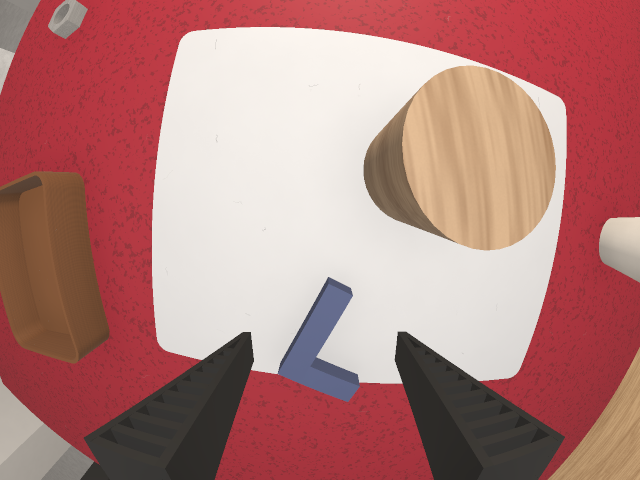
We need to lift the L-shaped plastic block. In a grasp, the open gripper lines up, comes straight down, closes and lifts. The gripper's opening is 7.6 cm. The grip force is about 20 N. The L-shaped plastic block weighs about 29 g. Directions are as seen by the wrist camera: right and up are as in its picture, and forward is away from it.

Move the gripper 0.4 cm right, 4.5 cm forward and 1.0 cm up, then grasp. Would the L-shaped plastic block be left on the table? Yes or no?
No

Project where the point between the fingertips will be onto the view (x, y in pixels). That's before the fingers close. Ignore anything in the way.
[329, 309]

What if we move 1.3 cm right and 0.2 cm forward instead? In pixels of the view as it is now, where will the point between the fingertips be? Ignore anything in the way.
[349, 347]

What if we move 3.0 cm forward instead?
[323, 331]

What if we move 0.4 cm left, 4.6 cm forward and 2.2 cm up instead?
[317, 292]
